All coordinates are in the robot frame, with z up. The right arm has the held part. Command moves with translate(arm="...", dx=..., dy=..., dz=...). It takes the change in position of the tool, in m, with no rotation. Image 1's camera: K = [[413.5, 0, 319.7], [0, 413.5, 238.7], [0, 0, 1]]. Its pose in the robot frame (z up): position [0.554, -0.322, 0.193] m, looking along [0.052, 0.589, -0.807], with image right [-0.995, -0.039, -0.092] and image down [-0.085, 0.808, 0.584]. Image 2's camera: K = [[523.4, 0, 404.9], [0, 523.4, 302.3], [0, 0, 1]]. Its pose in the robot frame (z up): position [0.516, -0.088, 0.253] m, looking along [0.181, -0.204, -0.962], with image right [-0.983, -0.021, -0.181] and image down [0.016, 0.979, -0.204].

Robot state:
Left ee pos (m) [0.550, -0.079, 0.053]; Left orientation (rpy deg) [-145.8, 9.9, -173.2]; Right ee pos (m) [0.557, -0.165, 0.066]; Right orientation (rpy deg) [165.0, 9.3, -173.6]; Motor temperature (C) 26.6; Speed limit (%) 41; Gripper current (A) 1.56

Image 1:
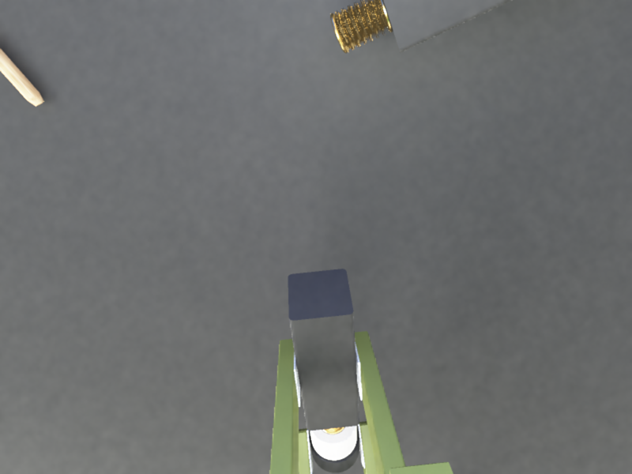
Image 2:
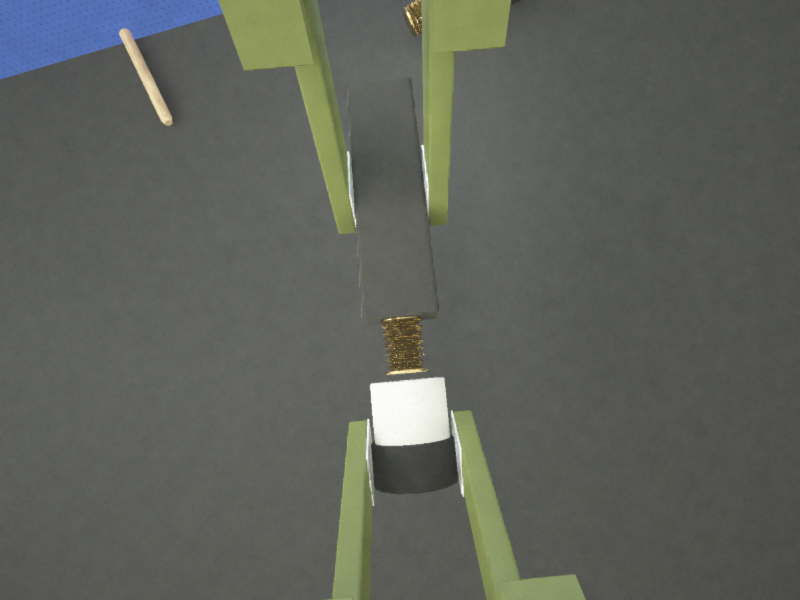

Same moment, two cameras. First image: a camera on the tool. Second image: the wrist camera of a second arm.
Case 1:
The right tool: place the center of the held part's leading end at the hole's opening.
translate(arm="right", dx=0.000, dy=0.003, dz=-0.002)
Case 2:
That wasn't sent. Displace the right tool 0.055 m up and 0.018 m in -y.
translate(arm="right", dx=0.000, dy=-0.018, dz=0.055)
